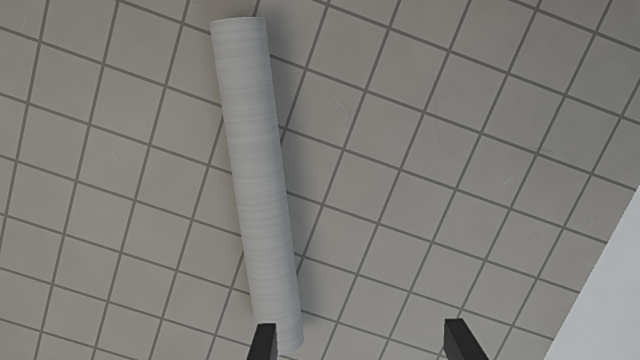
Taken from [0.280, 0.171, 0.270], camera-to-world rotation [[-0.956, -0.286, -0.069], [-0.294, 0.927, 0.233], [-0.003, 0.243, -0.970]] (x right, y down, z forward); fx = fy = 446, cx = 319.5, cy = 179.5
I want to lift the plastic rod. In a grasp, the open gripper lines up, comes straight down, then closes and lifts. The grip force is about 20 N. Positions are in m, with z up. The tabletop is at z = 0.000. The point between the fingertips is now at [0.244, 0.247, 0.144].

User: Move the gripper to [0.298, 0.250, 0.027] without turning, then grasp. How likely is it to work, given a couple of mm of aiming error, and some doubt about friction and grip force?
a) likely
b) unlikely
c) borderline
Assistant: b

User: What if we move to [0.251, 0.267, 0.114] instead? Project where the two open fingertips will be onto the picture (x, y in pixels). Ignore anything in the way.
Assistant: [251, 331] and [386, 327]

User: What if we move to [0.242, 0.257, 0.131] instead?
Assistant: [276, 342] and [426, 338]
